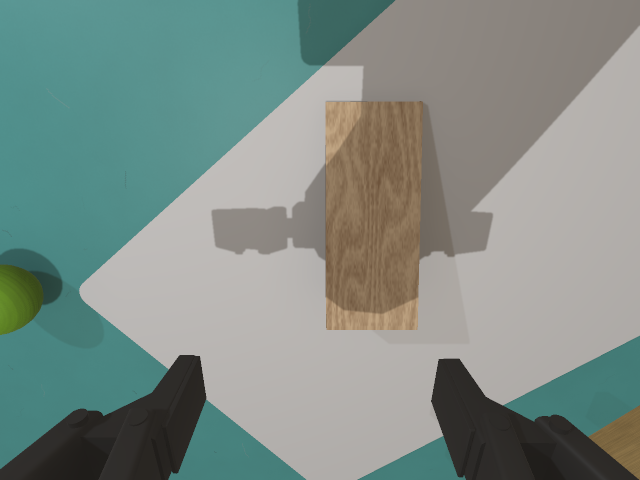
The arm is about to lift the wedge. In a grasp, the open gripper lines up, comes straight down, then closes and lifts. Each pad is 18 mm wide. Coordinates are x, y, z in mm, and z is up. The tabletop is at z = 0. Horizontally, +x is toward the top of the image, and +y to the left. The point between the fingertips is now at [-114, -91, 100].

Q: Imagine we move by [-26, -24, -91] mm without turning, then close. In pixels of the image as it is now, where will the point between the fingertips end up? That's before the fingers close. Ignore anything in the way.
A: [360, 298]

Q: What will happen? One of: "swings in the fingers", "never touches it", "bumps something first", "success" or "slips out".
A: success

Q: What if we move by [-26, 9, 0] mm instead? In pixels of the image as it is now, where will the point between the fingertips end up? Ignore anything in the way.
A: [293, 434]

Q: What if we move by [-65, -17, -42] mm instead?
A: [352, 415]

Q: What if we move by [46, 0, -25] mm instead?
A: [319, 220]

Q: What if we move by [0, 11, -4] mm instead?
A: [287, 369]

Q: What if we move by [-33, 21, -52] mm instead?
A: [278, 351]

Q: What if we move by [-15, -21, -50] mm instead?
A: [364, 324]

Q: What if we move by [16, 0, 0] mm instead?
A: [318, 338]

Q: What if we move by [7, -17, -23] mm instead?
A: [364, 320]
